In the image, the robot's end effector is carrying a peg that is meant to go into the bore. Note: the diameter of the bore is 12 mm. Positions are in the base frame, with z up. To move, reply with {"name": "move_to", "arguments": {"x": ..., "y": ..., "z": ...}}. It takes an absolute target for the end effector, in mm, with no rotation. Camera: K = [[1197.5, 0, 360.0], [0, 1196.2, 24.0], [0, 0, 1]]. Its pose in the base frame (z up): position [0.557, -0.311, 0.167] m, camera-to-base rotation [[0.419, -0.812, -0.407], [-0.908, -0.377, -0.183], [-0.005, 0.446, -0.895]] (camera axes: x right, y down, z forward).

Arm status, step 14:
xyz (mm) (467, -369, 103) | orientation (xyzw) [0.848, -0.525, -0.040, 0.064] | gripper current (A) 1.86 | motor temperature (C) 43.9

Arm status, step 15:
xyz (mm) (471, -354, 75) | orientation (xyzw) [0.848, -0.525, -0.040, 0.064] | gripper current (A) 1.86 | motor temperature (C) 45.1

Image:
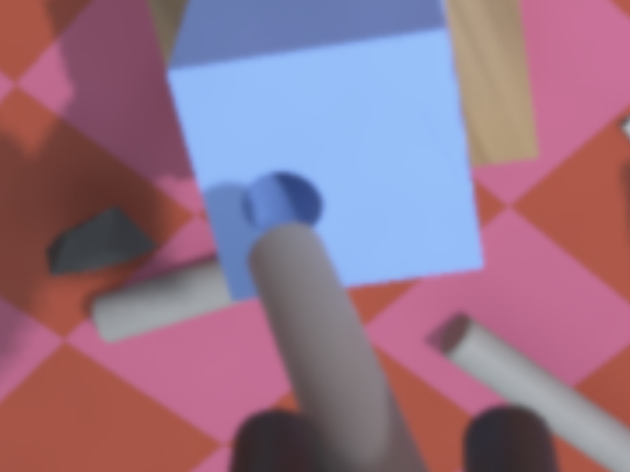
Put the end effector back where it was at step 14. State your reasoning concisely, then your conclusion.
Now at (471, -354, 75)
Move by (-4, -15, 28)
x: 471 - 4 = 467
y: -354 - 15 = -369
z: 75 + 28 = 103
=> {"name": "move_to", "arguments": {"x": 467, "y": -369, "z": 103}}
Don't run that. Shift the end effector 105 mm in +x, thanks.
{"name": "move_to", "arguments": {"x": 576, "y": -354, "z": 75}}
